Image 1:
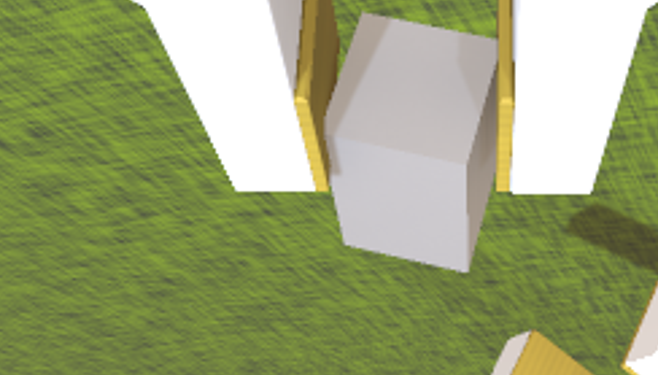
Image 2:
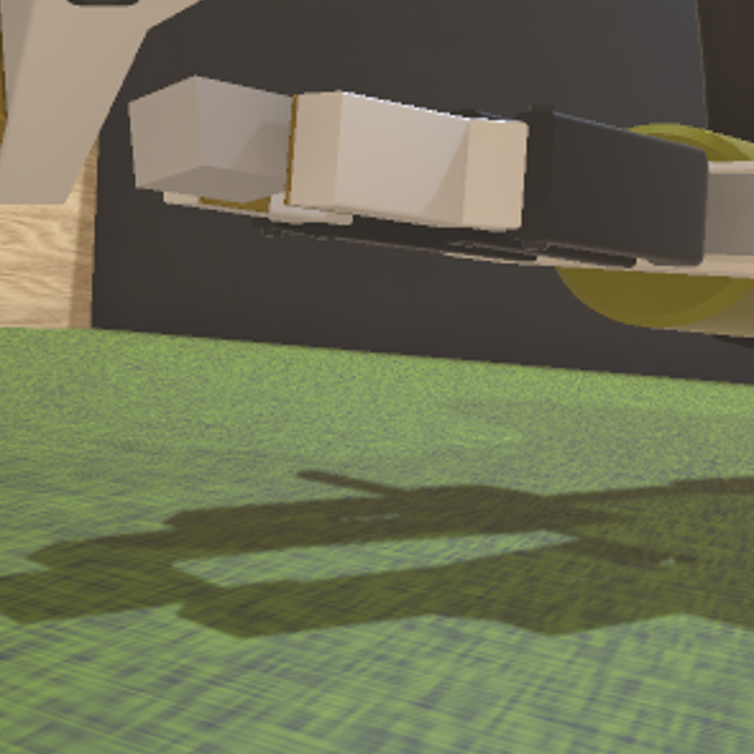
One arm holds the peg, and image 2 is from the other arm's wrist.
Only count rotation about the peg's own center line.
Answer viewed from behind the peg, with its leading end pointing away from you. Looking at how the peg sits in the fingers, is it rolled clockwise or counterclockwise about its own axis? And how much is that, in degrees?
14° clockwise
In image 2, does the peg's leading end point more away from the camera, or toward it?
Toward
